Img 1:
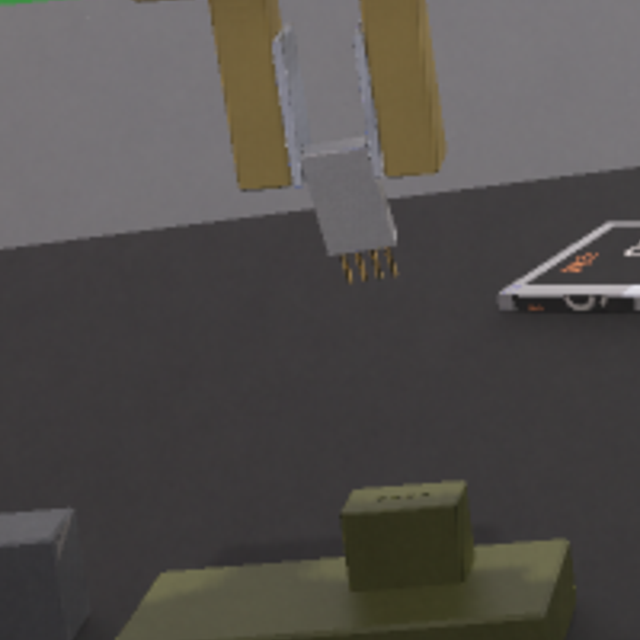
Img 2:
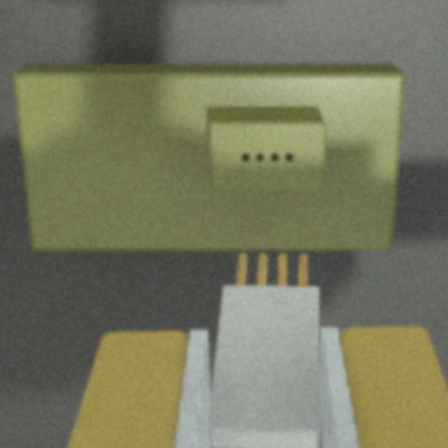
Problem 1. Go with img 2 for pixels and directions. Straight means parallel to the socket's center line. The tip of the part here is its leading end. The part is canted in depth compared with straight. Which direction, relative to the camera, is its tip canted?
Toward the camera
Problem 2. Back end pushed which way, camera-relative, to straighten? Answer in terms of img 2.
Toward the camera.
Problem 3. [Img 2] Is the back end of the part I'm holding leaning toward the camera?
No.
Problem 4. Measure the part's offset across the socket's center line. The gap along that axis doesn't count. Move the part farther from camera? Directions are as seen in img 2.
No
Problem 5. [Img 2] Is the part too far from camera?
Yes
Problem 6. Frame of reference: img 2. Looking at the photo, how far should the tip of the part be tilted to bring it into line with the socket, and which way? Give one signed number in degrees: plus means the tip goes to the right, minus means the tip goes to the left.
-5°
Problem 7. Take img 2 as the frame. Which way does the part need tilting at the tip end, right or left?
Left
